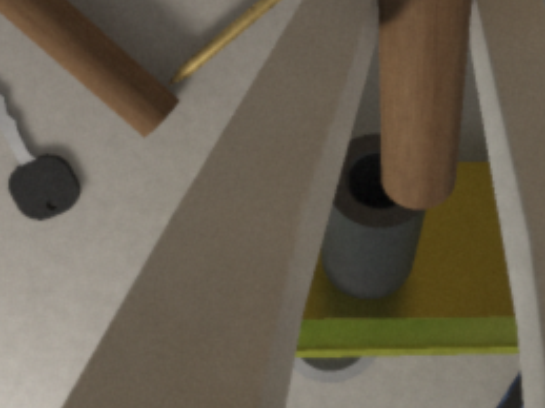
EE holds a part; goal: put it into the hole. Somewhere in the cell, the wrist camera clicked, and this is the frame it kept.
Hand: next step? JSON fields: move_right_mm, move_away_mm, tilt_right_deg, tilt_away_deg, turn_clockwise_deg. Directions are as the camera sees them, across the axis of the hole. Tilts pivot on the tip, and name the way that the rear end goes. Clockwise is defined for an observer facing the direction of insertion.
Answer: {"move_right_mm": -10.2, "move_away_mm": 21.5, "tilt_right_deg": 6, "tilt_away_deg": -2, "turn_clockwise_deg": 0}

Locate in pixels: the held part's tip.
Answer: (418, 176)

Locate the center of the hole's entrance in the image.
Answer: (379, 178)

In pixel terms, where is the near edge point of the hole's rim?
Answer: (373, 206)

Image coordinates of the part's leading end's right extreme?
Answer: (455, 181)

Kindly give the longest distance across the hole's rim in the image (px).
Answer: 62

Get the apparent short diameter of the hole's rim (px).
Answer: 54

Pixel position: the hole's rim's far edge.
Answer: (384, 152)

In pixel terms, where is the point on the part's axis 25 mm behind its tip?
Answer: (421, 112)

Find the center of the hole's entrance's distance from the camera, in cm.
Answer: 25.1 cm

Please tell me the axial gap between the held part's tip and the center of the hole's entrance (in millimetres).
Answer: 41

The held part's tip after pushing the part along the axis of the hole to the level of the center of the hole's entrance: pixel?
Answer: (402, 253)

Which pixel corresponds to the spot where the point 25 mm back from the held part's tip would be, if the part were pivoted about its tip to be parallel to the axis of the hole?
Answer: (431, 116)
